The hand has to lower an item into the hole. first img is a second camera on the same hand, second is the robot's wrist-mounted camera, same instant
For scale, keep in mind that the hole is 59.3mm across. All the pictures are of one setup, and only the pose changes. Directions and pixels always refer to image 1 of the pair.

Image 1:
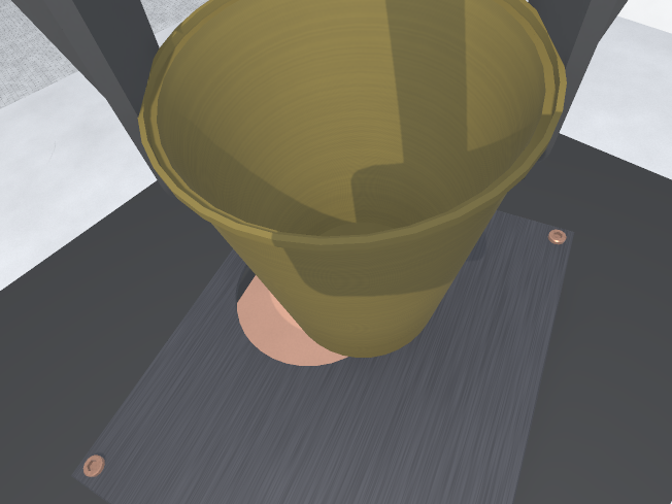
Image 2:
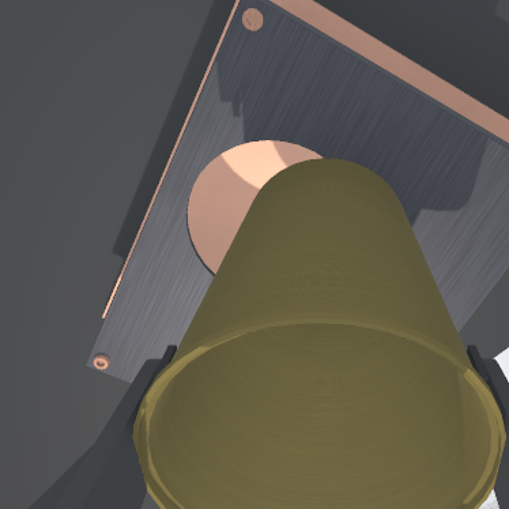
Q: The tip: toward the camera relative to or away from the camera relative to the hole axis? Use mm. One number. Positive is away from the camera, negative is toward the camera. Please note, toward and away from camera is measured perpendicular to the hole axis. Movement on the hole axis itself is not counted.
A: -3.3
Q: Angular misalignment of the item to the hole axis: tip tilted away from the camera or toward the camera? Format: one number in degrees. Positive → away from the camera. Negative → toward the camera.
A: 5
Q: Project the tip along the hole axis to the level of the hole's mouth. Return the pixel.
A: (361, 287)

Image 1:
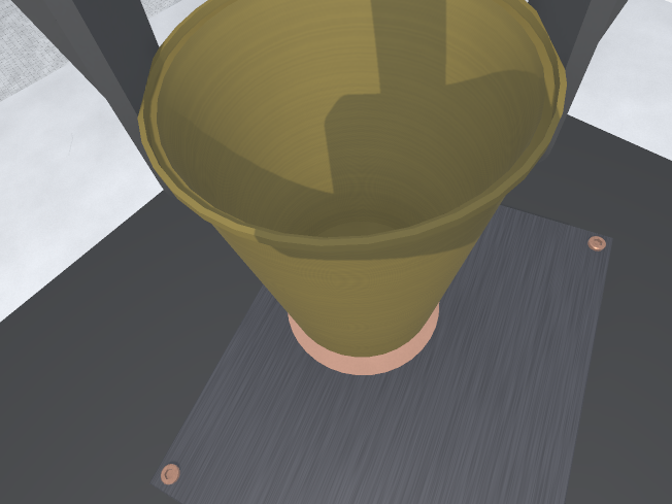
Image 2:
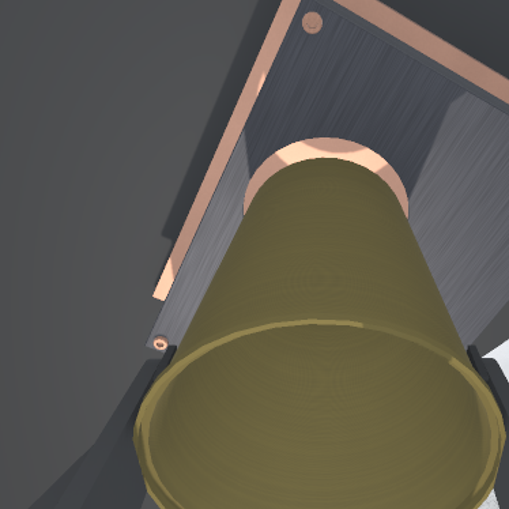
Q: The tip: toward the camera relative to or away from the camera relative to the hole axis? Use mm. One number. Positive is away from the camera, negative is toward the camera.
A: 0.5
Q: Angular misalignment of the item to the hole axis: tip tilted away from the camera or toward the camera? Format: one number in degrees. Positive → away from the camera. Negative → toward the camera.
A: 0
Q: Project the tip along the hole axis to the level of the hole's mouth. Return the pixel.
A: (361, 295)
